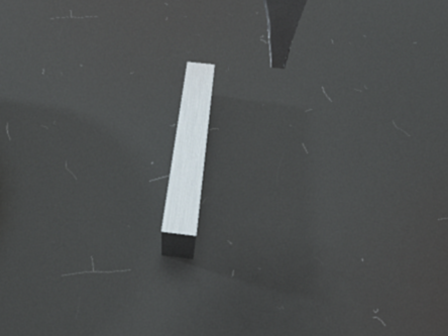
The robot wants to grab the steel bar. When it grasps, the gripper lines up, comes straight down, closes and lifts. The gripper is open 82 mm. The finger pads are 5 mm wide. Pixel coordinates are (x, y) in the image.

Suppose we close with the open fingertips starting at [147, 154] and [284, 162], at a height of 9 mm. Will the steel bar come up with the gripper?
Yes
